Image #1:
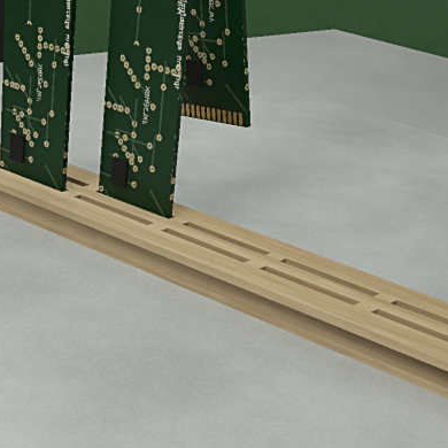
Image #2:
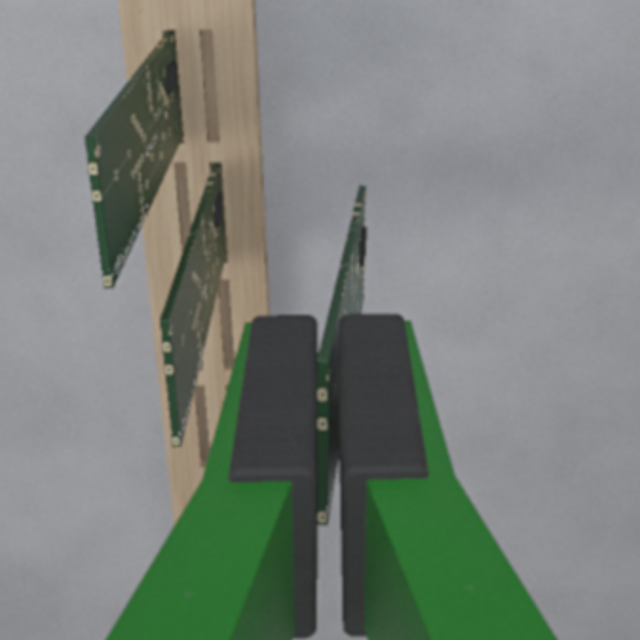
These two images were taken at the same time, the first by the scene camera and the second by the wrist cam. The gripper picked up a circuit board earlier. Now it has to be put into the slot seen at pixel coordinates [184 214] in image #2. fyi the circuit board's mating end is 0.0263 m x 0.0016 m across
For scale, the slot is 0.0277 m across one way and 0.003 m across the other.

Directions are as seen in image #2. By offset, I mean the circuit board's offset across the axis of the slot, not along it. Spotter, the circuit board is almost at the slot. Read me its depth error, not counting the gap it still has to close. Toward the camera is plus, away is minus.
+9.3 mm
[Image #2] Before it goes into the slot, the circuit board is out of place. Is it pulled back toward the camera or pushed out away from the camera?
Pulled back
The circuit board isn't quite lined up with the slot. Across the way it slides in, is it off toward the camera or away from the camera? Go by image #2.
toward
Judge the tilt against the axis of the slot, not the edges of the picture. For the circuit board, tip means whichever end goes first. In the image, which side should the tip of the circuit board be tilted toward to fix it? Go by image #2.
Left
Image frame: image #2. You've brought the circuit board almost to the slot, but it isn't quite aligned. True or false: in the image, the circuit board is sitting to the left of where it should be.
False
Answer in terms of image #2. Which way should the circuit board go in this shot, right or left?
It should go left.
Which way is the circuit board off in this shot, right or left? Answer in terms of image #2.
It's off to the right.
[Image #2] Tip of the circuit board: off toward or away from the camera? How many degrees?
Away, 4°
